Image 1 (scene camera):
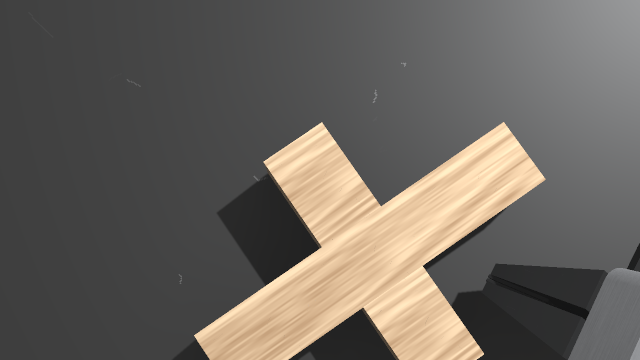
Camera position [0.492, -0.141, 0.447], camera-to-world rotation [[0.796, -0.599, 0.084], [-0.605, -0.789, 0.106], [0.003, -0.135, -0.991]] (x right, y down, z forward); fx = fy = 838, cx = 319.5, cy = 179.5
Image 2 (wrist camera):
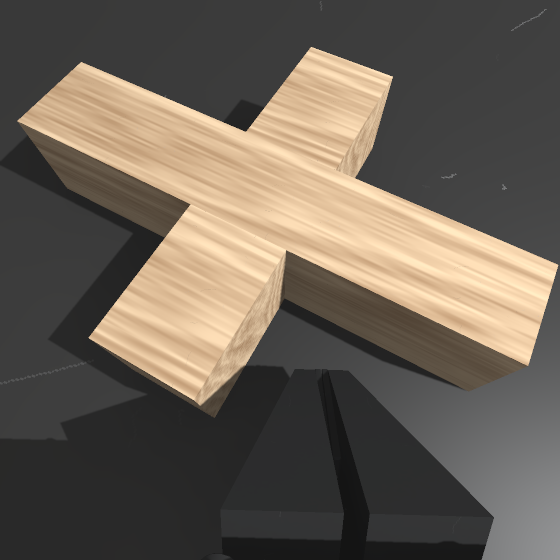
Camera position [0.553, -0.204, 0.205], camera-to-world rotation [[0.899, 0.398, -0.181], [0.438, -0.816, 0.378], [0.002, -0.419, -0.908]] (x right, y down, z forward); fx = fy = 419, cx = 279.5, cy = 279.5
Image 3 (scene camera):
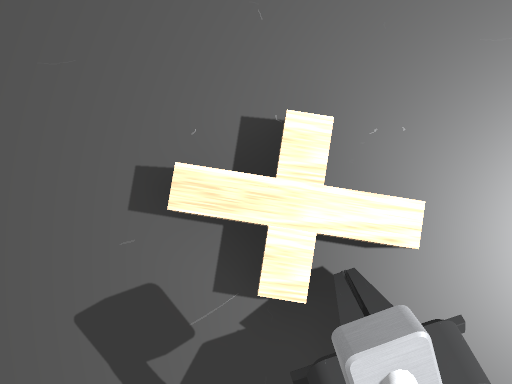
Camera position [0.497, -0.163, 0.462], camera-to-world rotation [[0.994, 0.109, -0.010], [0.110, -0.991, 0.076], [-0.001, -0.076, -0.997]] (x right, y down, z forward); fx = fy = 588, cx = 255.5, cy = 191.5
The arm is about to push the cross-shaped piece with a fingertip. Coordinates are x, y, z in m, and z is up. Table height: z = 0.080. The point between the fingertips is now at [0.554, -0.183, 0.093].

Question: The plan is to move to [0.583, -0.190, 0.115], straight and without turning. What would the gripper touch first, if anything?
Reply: Nothing

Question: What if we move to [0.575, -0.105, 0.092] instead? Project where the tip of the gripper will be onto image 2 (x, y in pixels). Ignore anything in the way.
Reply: [473, 203]

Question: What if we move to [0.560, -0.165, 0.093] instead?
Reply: [363, 345]

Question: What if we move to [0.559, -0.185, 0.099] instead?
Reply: [336, 407]

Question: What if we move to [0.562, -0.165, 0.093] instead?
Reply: [373, 350]

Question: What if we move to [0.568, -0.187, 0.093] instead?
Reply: [361, 437]
